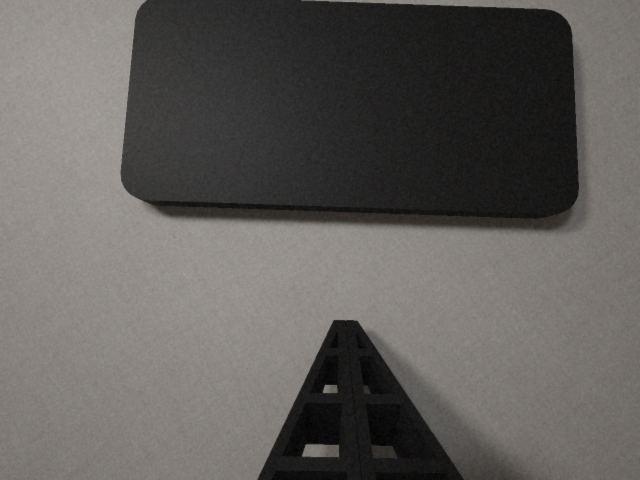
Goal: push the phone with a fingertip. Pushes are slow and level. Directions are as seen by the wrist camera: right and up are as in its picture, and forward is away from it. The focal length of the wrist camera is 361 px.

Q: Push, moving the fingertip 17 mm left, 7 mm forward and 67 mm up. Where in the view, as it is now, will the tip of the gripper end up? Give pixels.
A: (299, 147)

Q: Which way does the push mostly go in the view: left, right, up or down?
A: up

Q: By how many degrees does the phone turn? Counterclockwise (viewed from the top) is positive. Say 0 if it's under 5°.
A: -14
